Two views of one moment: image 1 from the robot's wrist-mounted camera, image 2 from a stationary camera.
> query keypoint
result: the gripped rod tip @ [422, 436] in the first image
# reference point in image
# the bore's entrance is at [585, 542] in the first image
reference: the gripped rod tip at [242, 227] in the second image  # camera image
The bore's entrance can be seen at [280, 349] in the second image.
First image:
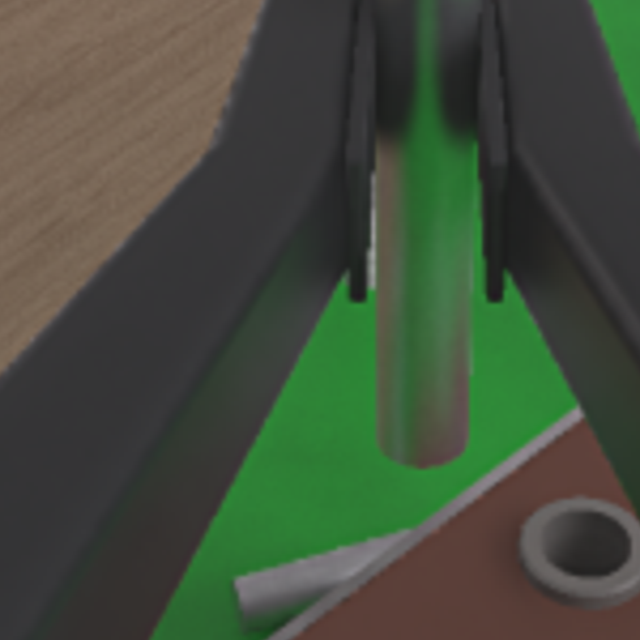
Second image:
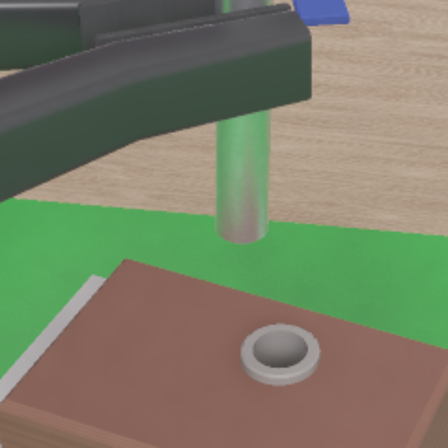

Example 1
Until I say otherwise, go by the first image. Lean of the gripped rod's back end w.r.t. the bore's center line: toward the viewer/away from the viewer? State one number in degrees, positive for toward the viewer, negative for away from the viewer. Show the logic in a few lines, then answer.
If it were straight, the gripped rod would be seen about 49° from end-on
It's seen about 50° from end-on
Its back end leans 50 - 49 = 1° away from the viewer, so its tip points toward the viewer
So: -1

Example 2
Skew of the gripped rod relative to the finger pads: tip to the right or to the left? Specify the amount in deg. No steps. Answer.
Left, 1 degree

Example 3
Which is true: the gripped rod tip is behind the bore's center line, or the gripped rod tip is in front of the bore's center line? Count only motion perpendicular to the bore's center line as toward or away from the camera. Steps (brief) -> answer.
The first image: tip at [422, 436], bore at [585, 542]
The second image: tip at [242, 227], bore at [280, 349]
Let g be the gap along the axis, d the offset away from the first image's camera, and s the offset to the right in the first image
s ≈ -16.7 mm
In the first image it looks 8.3 mm out along the axis: 0.72 g + 0.7 d + 0.05 s = 8.3
In the second image it looks -6.6 mm across the axis (right is positive): 0.96 d + 0.28 s = -6.6
Solving: g = 14.6 mm, d = -2.0 mm
So: In front

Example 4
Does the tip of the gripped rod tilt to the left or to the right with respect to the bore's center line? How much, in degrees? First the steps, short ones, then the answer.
Tip at [422, 436]
30 mm back along its center line: [425, 171]
If it were straight, that would be at [422, 175]
The difference has a component of 2.8 px to the right
At about 10.99 px/mm, that's 2.8 / 10.99 = 0.3 mm
Its back end leans asin(0.3 / 30) = 1° that way, so its tip points to the left
So: Left, 1 degree

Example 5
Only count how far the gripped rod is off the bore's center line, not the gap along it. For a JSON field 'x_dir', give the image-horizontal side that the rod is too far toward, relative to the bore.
left

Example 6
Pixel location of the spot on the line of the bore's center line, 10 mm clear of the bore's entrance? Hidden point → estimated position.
[589, 466]

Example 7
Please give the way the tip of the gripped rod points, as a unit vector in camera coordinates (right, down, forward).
[-0.01, 0.92, 0.38]

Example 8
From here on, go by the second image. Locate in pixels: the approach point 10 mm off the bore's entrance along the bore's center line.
[280, 305]

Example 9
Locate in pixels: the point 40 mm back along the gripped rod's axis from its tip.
[244, 29]

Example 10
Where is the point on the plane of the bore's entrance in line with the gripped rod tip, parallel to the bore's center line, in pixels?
[243, 291]

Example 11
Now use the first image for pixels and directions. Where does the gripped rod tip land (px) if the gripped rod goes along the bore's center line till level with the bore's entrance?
[422, 549]

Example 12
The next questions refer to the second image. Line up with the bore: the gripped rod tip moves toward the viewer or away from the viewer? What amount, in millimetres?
Toward, 15.5 mm

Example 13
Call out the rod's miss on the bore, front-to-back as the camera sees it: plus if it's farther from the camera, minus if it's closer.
+15.5 mm
